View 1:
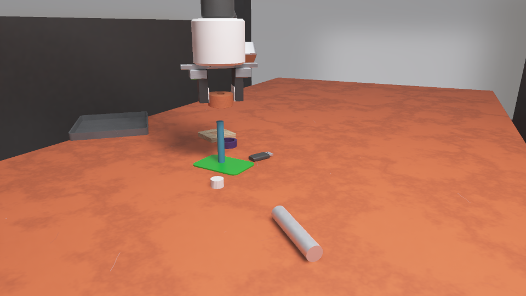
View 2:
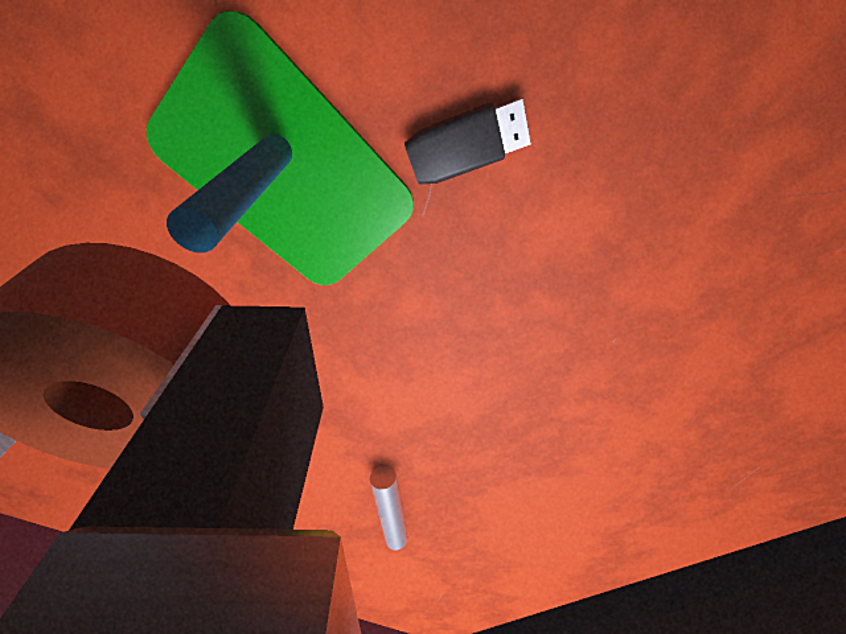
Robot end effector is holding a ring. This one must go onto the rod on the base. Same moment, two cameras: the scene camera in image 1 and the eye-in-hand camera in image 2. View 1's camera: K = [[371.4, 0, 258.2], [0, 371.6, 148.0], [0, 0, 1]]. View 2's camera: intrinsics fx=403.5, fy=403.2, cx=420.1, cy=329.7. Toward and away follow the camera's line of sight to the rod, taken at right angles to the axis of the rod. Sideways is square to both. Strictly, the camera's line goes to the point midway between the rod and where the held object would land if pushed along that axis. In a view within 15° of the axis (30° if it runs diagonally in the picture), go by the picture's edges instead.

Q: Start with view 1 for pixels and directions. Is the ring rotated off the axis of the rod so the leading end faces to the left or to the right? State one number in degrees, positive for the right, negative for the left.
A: -1.7
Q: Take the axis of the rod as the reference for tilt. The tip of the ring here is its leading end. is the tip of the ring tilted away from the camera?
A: yes
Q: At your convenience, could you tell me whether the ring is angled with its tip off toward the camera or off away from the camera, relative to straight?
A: Away
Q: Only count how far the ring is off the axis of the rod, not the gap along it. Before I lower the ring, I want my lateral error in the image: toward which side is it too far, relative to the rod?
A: The right.
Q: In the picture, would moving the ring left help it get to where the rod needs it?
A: Yes
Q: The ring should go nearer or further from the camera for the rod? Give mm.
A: Further, 7.4 mm.
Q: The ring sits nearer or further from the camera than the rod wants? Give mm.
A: Nearer, 7.4 mm.
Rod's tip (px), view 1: [220, 121]
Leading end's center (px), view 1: [220, 105]
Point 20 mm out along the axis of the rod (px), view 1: [219, 107]
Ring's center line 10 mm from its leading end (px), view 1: [220, 98]
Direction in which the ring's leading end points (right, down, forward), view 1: [-0.03, 0.93, 0.35]
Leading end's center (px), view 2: [145, 332]
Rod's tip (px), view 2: [192, 231]
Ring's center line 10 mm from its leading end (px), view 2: [115, 373]
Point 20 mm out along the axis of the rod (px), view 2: [142, 278]
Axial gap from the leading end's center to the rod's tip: 25.6 mm
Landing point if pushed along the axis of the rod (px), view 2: [206, 262]
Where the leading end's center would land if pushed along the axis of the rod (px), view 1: [221, 122]
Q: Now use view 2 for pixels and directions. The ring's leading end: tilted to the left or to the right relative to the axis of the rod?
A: Left
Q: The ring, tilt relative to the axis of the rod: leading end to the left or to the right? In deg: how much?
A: 2.9° left
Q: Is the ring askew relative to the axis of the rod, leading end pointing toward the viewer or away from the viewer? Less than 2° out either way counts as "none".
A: none
